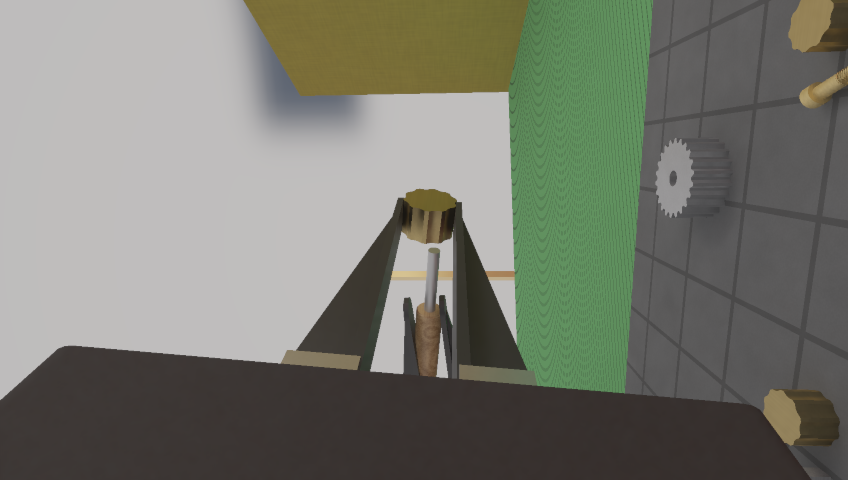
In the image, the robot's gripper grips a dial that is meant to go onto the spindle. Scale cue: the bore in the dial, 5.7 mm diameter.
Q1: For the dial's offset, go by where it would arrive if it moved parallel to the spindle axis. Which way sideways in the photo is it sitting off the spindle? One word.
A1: left
